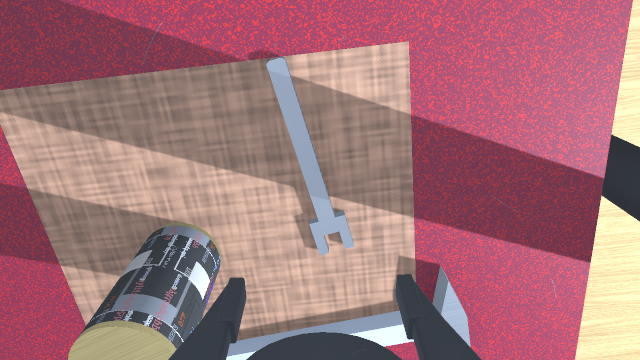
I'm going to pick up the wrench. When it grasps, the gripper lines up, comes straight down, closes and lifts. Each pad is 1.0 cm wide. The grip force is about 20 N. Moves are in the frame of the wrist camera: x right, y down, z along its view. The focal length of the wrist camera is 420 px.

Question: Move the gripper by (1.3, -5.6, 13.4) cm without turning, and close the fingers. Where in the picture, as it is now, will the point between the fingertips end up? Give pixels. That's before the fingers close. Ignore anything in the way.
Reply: (337, 171)

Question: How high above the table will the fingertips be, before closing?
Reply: 0.5 cm

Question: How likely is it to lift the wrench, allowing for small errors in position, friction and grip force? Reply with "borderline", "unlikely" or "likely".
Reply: likely

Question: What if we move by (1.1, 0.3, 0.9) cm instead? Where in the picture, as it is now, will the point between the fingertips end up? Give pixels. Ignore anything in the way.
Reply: (344, 286)

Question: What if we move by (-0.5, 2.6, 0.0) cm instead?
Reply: (310, 342)

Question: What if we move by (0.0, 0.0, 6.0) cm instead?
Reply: (320, 261)

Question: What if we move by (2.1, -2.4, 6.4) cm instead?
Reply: (354, 221)

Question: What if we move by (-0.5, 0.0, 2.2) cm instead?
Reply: (311, 275)

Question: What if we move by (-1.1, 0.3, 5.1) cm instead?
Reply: (301, 270)

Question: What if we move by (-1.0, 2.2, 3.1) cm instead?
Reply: (302, 311)

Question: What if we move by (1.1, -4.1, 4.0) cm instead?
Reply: (339, 195)
